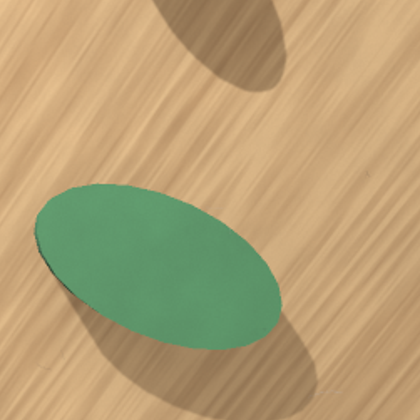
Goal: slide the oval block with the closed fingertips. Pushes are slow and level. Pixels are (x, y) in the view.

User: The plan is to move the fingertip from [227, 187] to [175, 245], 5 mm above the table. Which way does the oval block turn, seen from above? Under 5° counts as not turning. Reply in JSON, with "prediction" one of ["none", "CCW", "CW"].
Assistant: {"prediction": "none"}
